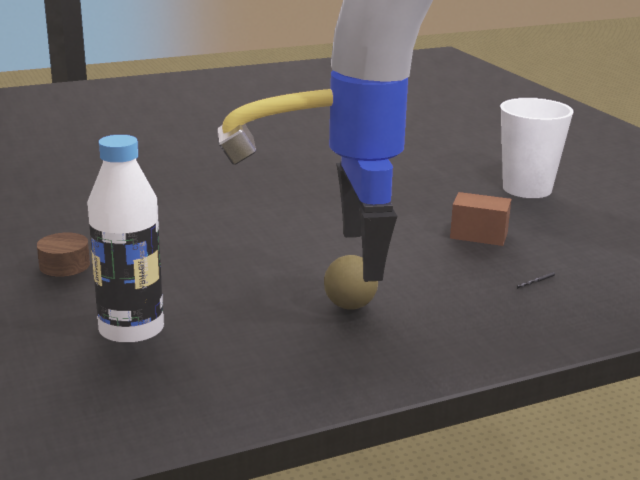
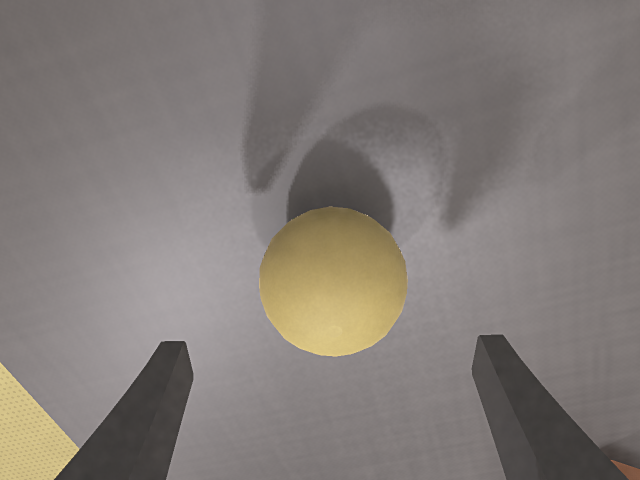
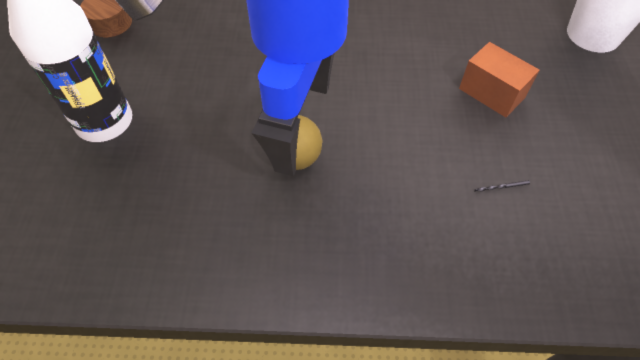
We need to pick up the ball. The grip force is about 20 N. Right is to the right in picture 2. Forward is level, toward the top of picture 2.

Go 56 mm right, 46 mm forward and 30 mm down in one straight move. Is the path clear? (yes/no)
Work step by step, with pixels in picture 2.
Path of the gripper's tip: (331, 355) to (516, 172)
Height above the table: 49 mm to 20 mm
After 32 mm, a finger hits the ball at (268, 299).
Answer: no
